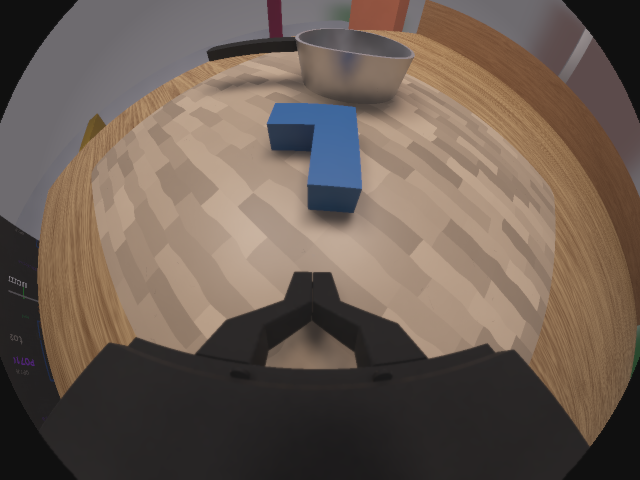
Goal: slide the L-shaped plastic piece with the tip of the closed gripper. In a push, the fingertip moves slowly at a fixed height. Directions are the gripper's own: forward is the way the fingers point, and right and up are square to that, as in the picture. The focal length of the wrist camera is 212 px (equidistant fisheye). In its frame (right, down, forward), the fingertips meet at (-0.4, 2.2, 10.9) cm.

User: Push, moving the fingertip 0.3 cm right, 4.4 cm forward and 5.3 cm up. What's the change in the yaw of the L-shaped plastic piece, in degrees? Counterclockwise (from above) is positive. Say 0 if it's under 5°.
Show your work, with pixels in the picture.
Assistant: The push goes from (312, 281) to (319, 176).
In the picture, it goes mostly up.
The center of mass is at (321, 143). Projected to the push's height, it's at (321, 150).
The push's line passes through the center of mass.
Pushing up, through the center of mass, slides it with almost no turn.
Answer: 0
